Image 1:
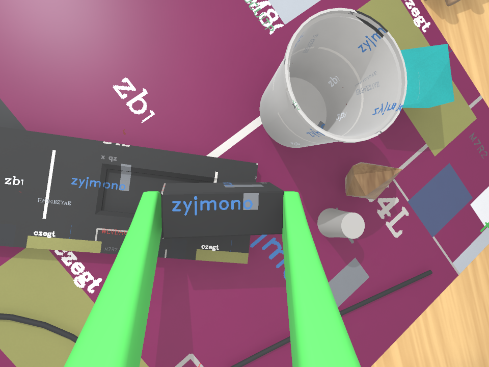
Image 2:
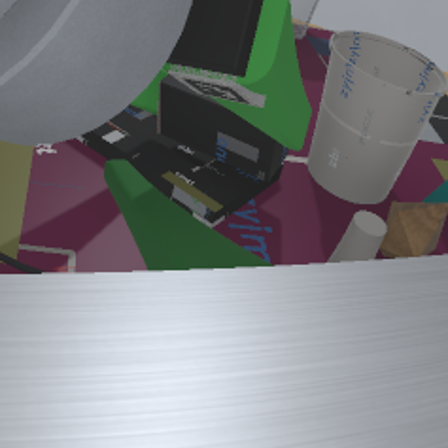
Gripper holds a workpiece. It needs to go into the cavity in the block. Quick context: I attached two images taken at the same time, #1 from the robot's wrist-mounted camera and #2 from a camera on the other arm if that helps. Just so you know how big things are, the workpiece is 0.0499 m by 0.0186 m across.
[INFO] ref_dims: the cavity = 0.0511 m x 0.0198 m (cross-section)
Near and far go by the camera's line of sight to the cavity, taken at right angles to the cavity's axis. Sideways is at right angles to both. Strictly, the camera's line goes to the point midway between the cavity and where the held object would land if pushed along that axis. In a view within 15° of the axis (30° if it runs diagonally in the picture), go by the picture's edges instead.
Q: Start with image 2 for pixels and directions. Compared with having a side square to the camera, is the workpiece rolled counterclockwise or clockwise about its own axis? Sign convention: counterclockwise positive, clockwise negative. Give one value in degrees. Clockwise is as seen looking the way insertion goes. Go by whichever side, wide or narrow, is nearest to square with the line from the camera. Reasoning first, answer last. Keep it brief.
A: Across its leading end, its midline runs from (171, 122) to (276, 168)
Square to the camera, that would run from (162, 137) to (282, 152)
So it's rolled about 24° clockwise
Answer: -24

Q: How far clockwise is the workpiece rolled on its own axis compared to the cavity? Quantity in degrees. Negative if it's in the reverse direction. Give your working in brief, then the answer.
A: Across its leading end, its midline runs from (171, 122) to (276, 168)
Matched to the cavity, that would run from (175, 118) to (272, 173)
So it's rolled about 8° counterclockwise
Answer: -8

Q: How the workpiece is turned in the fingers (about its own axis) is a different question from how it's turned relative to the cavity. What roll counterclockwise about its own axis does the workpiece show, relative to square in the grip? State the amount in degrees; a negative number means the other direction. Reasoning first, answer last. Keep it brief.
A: Across its leading end, its midline runs from (171, 122) to (276, 168)
Square in the fingers, that would run from (170, 122) to (277, 168)
So it's rolled about 1° clockwise
Answer: -1

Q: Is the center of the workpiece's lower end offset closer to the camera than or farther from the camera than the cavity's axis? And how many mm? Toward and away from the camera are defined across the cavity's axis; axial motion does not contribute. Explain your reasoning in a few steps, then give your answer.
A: Leading end at (222, 144), cavity at (167, 127)
Gap along the axis ≈ 6.6 mm
Pushed straight in, it lands at (218, 158)
Its miss has a component of 17.2 px closer to the camera
Scale that way ≈ 1.27 px/mm
Offset = 17.2 / 1.27 = 13.5 mm
Answer: 13.5 mm closer

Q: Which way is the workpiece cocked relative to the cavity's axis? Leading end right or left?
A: right

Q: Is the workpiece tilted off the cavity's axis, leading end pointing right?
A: yes

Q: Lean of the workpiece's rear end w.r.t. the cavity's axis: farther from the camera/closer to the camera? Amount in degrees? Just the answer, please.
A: 10° closer

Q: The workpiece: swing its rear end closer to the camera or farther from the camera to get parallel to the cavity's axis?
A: farther

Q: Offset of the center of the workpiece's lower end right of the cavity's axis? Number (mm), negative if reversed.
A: 23.9

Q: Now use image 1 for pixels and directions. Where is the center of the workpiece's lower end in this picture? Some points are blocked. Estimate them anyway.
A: (217, 201)

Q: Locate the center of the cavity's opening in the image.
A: (159, 195)

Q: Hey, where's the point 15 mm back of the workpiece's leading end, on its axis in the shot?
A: (221, 208)

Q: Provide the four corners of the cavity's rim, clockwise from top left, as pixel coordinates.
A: (106, 168), (214, 181), (209, 221), (100, 210)

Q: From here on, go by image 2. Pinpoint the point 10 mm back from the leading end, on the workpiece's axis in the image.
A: (224, 124)

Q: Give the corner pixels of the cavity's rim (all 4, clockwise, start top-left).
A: (108, 107), (137, 95), (227, 148), (200, 164)

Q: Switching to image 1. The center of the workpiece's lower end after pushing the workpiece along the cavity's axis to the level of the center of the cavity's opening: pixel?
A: (215, 201)
